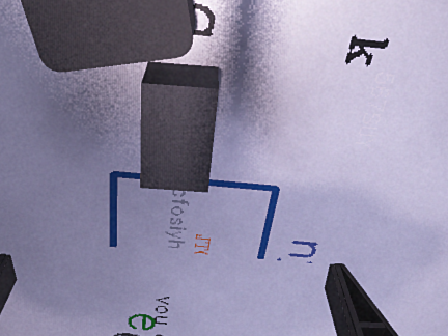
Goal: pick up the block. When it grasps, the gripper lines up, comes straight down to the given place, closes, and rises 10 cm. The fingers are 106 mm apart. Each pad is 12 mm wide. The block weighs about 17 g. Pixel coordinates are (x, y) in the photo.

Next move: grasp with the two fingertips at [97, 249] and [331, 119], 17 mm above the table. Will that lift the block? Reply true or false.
false
